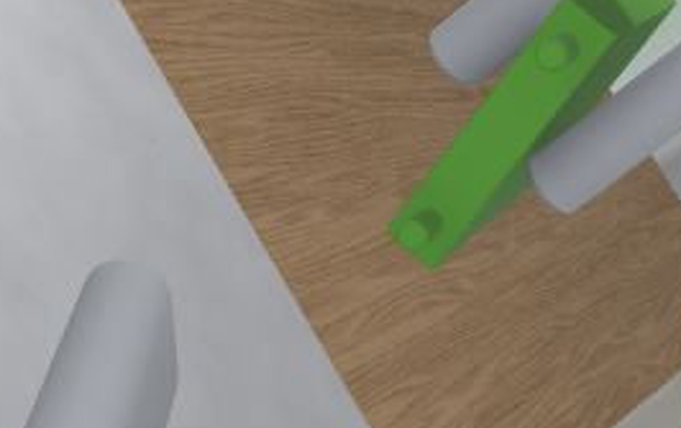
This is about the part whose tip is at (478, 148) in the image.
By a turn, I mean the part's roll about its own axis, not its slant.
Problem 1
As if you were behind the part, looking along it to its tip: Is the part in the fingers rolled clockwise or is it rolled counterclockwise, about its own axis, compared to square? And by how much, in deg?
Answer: 13° clockwise

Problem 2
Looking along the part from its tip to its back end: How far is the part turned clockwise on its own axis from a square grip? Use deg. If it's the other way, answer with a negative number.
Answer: -13
